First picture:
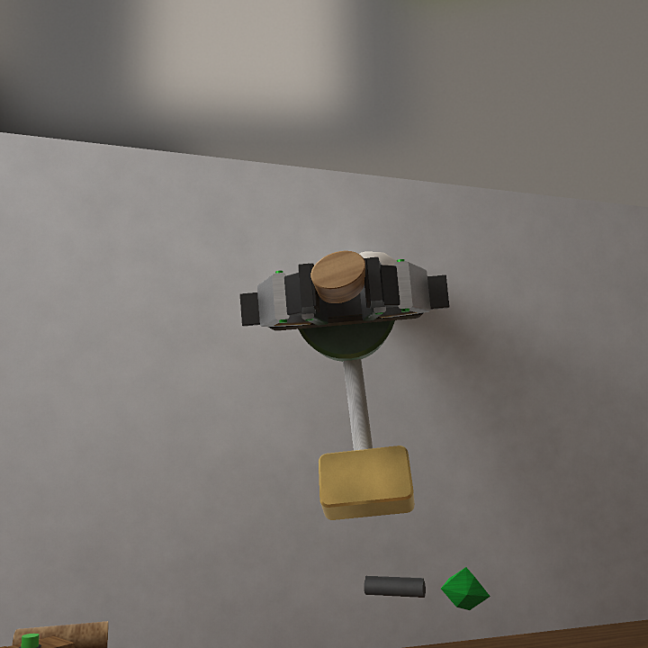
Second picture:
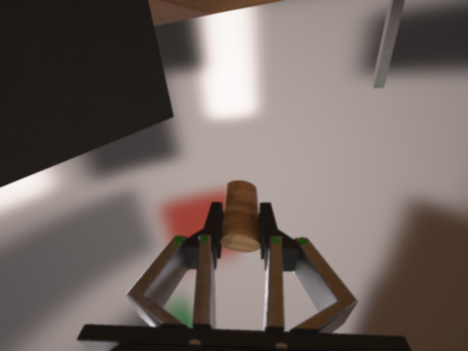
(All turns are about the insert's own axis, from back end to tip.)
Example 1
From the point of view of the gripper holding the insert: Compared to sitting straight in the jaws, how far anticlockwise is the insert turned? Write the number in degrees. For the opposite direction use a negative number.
-14
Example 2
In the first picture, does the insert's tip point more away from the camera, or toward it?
Toward
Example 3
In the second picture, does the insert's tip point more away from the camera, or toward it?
Away
